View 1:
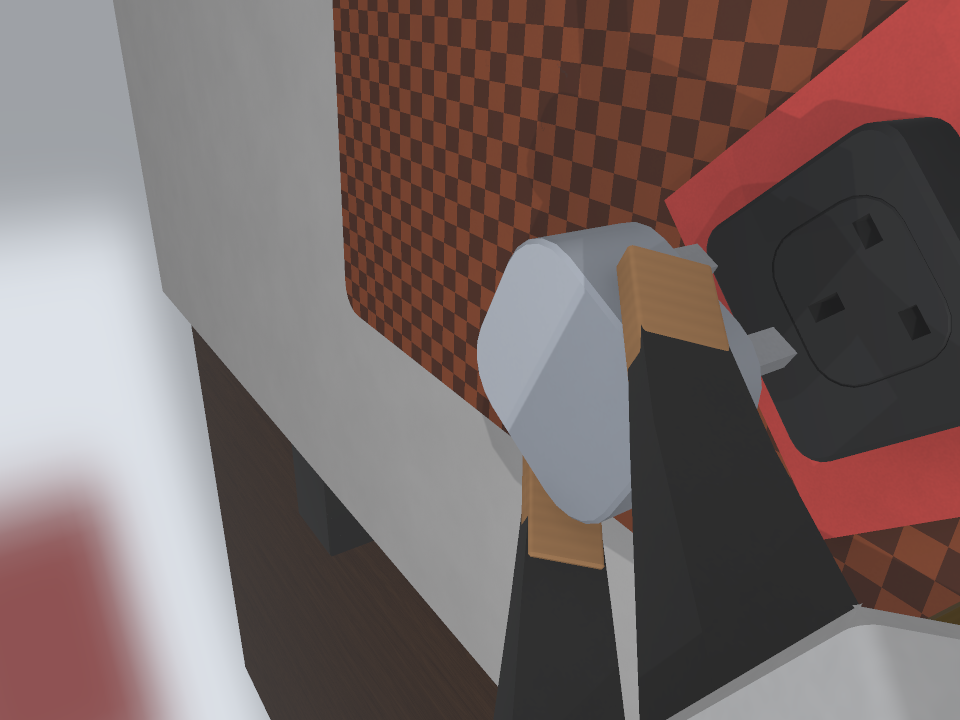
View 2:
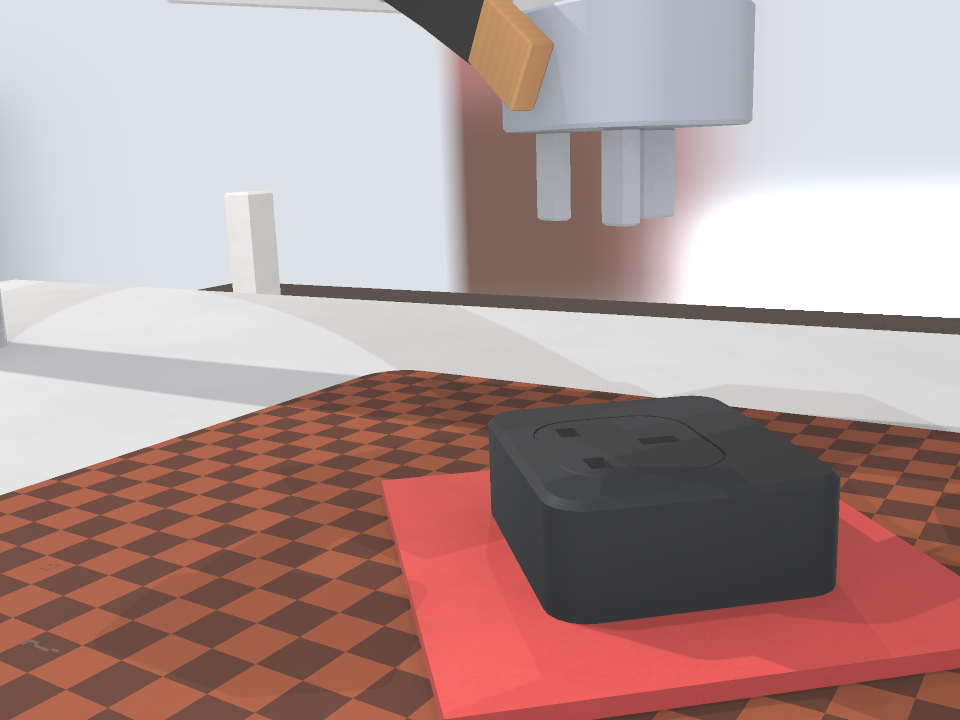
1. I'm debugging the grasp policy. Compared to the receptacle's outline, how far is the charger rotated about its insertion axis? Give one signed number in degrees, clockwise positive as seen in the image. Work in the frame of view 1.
-20°
